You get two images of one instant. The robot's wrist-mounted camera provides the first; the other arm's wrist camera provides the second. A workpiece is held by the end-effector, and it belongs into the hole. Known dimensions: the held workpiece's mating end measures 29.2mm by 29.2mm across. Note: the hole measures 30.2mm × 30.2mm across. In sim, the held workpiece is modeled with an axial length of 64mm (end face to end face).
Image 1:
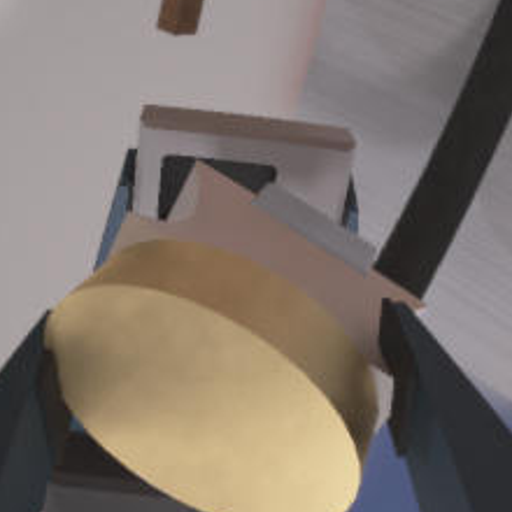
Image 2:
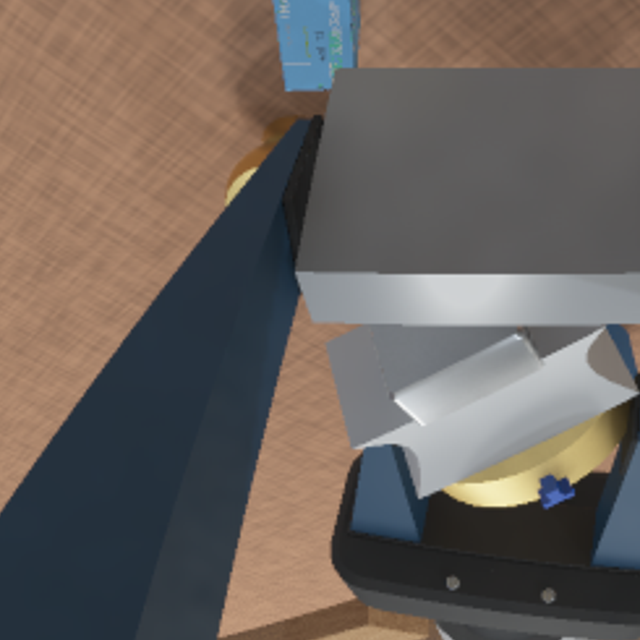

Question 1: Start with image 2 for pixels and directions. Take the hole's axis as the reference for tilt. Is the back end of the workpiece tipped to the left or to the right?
right

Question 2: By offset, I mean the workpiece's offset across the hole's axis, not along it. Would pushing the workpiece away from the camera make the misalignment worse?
Yes

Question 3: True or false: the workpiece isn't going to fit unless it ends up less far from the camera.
True

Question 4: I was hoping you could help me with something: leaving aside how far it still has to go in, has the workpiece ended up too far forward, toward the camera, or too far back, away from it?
back

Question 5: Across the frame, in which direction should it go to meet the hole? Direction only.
right
